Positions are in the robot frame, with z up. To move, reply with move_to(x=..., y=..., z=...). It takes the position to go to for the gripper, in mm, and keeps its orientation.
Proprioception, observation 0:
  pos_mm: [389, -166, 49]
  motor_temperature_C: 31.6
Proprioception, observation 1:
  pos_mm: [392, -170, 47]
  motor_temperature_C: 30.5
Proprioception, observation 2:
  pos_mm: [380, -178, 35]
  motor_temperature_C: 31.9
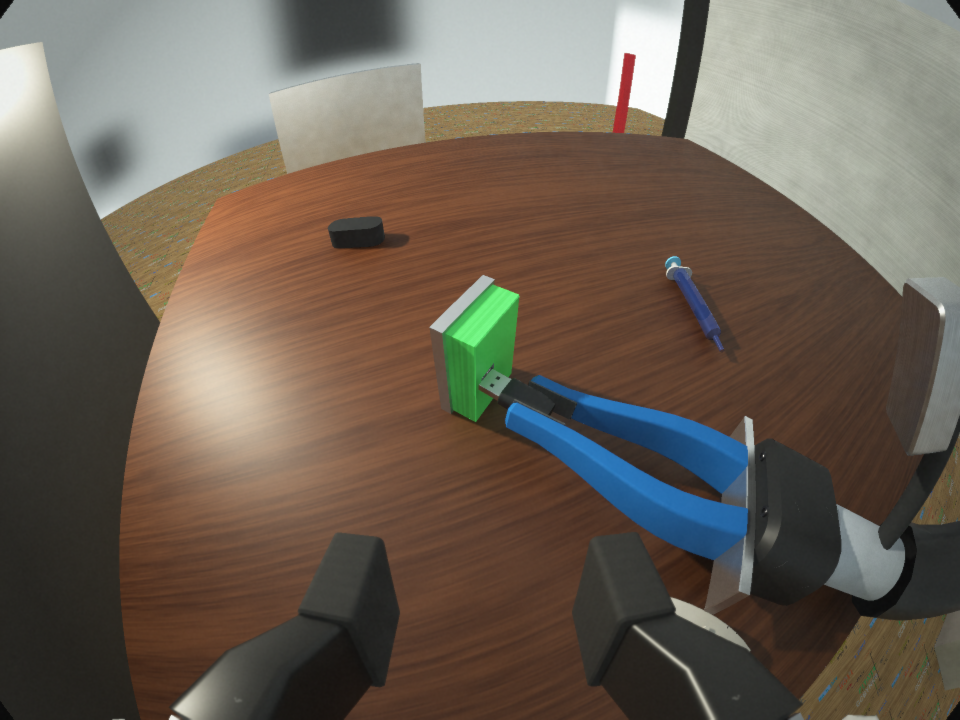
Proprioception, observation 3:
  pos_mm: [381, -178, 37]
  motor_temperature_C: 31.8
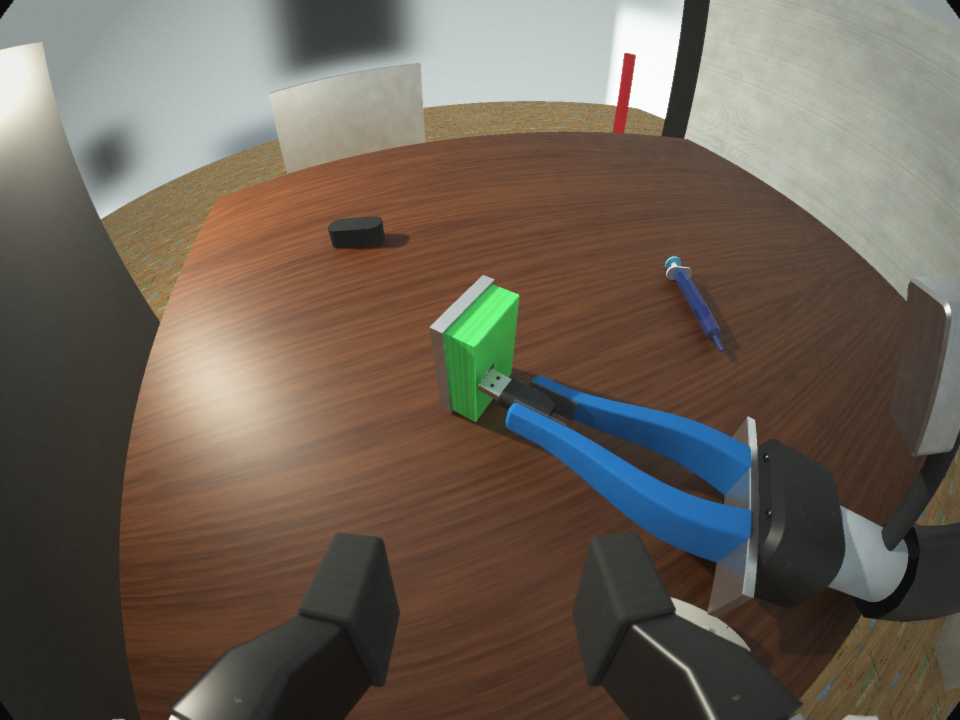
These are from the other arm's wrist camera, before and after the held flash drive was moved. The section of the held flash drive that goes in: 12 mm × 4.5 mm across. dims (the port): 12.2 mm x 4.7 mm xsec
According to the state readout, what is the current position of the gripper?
[381, -178, 37]
